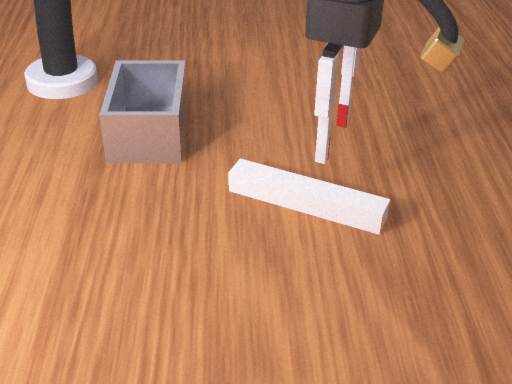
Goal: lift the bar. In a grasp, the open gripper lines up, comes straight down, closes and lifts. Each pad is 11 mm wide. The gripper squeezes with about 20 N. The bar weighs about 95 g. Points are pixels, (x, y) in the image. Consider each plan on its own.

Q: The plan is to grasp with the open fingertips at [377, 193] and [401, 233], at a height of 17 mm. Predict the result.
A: A finger catches its edge, and pushes it aside.

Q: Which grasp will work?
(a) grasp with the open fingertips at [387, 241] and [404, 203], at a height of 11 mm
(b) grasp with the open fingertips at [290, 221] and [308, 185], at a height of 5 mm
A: (b)

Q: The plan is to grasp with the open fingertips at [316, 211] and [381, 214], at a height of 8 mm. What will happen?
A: A finger hits the bar on the way in.

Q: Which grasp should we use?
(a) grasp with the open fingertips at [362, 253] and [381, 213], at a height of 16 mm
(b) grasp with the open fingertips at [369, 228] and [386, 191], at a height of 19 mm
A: (b)
